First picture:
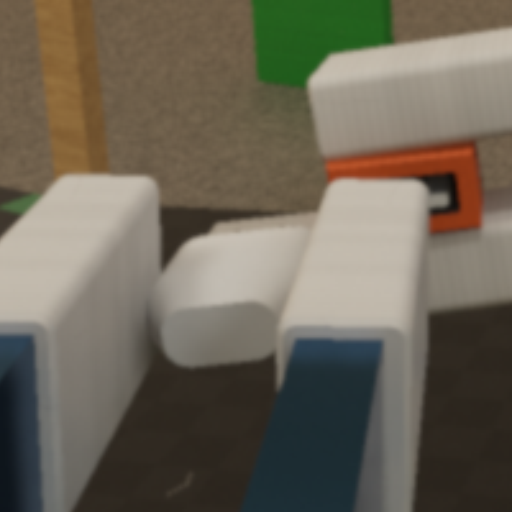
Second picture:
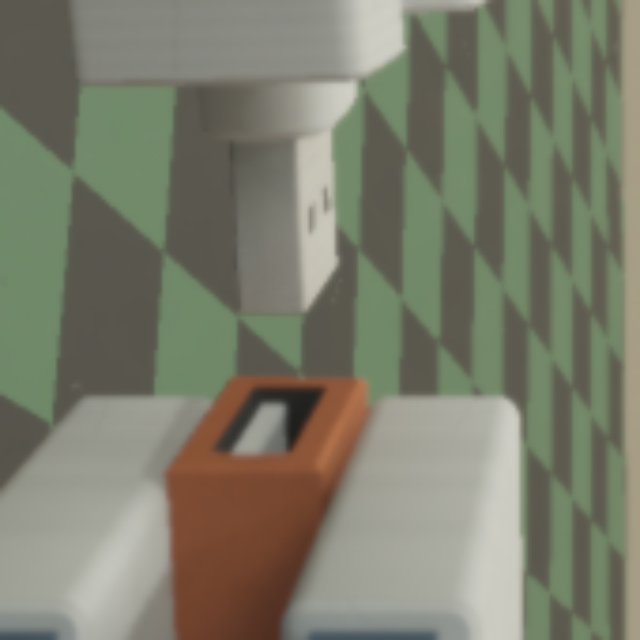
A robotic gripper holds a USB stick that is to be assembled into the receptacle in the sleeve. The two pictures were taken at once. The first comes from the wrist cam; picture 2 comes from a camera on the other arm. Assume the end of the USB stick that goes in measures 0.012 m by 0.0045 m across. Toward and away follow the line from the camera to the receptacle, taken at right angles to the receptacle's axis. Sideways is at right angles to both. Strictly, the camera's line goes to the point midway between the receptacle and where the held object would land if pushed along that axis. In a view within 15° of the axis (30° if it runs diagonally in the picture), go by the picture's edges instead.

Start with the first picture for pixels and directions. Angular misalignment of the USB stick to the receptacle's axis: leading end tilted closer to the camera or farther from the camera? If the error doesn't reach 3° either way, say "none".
none
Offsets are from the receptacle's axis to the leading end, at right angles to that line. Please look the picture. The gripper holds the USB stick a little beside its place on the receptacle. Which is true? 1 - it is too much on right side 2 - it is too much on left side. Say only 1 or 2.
2
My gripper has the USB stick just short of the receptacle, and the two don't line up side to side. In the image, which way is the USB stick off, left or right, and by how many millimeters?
Left, 12.2 mm
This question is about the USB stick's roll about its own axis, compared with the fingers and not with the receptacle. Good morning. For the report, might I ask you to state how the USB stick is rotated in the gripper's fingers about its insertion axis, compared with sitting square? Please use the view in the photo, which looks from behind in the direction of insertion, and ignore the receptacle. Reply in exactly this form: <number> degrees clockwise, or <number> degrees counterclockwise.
7.8 degrees counterclockwise
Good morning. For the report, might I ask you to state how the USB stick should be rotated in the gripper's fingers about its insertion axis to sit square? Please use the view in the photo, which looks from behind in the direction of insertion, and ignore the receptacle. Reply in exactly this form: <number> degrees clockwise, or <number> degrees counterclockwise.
7.8 degrees clockwise
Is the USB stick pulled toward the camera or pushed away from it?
pushed
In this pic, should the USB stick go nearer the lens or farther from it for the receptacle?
Nearer
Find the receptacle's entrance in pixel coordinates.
(404, 198)
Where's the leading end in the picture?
(272, 236)
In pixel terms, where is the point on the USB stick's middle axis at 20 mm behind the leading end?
(240, 295)
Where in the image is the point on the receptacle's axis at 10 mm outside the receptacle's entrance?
(398, 222)
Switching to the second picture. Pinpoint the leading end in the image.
(289, 290)
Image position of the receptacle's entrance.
(271, 418)
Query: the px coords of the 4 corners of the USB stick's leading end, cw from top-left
(274, 267), (337, 267), (305, 315), (237, 315)
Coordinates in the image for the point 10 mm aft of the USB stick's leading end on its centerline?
(282, 146)
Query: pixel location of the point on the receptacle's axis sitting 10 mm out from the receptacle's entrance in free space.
(264, 262)
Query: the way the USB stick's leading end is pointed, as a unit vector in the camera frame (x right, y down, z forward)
[0.01, 0.97, 0.23]
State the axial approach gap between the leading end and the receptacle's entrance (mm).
4.0
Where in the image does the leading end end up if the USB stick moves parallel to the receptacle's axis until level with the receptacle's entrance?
(291, 346)
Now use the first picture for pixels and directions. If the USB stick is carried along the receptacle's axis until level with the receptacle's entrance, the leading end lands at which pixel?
(277, 226)
